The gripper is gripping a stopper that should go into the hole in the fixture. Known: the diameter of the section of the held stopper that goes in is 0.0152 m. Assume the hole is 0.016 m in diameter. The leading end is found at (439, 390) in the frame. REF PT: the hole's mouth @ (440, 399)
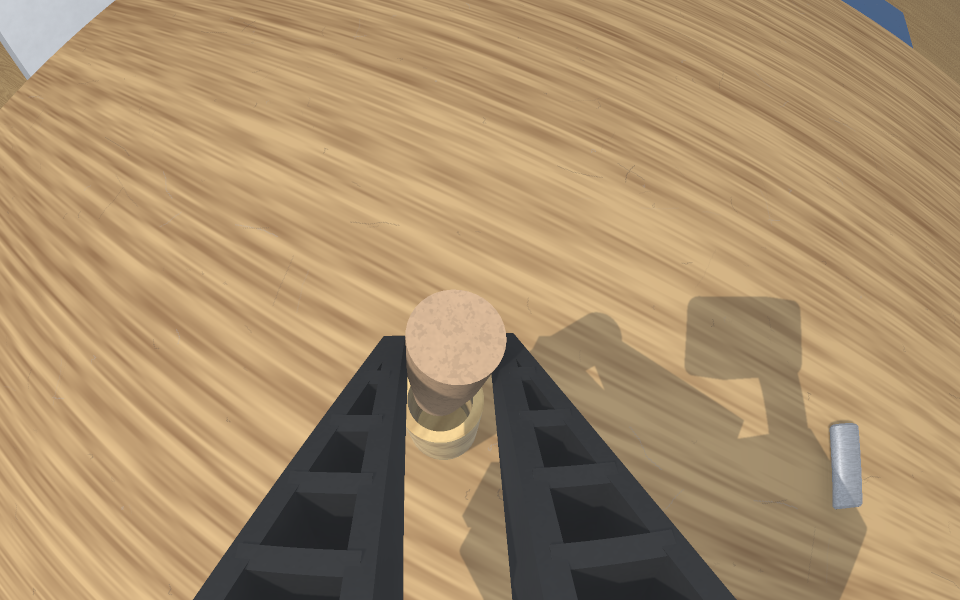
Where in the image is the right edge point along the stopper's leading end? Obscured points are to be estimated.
(464, 391)
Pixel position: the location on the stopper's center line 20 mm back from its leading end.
(446, 366)
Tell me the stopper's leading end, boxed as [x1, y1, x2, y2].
[413, 366, 464, 415]
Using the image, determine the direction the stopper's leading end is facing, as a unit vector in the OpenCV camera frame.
[-0.14, 0.40, 0.90]
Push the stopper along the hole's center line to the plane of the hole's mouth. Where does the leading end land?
(439, 399)
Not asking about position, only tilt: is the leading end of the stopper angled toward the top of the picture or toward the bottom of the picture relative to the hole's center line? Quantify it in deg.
0 degrees
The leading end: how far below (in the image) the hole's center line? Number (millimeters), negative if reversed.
0.0
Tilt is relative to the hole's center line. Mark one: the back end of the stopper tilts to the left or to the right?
right
